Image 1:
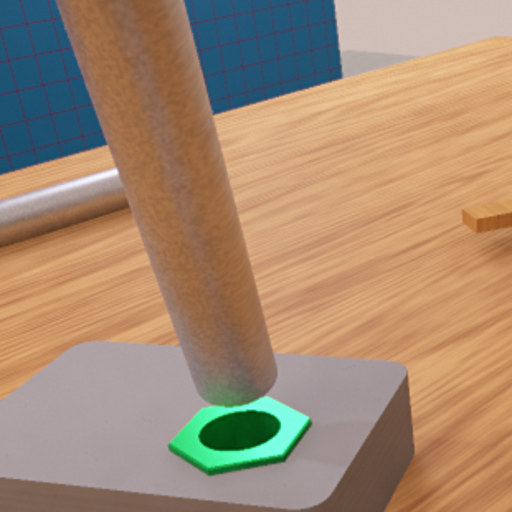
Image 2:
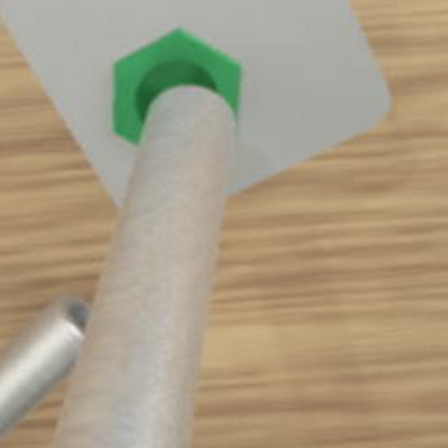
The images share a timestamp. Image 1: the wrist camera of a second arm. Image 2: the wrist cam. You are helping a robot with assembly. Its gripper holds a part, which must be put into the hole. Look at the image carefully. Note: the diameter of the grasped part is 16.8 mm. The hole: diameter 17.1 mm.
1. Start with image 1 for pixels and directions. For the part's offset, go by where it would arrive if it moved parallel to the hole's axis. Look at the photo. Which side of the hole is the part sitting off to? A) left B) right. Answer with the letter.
B
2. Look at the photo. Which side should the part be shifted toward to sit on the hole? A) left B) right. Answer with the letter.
A
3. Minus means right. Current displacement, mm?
-1 mm
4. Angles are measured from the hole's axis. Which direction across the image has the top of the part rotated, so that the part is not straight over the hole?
Left
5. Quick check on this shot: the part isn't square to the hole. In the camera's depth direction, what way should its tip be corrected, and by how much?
Toward the camera, 19.4°
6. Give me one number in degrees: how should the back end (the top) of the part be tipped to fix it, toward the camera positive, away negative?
-19.4°
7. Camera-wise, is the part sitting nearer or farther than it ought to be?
farther
